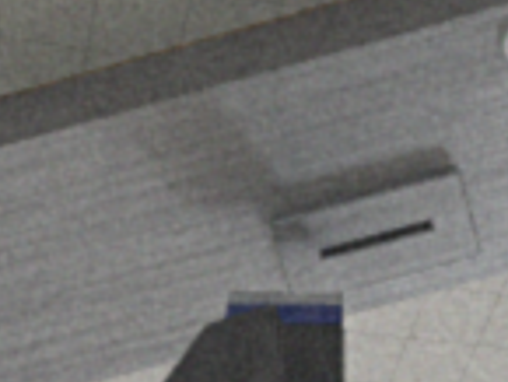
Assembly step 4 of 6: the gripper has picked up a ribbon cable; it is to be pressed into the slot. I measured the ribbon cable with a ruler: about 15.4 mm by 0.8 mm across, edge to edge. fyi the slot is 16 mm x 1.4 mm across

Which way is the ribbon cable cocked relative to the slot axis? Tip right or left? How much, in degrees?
0°

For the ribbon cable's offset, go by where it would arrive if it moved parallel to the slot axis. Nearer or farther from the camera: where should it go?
nearer

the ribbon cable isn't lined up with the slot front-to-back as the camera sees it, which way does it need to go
forward, toward the camera

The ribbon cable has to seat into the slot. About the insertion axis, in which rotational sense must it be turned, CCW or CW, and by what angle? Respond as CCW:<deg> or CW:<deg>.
CCW:17

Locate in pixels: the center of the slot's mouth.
(375, 240)

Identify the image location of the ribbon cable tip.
(286, 294)

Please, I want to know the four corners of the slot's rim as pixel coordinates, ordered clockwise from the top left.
(318, 250), (430, 220), (433, 229), (321, 259)

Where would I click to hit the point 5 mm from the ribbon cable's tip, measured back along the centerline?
(285, 309)

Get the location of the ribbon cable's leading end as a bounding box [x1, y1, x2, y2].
[228, 291, 343, 297]

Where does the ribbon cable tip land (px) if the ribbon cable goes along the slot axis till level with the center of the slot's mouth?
(287, 275)

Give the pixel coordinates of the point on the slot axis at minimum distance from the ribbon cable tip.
(377, 258)

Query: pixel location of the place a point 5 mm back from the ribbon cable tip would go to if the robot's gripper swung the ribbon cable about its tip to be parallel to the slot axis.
(285, 309)
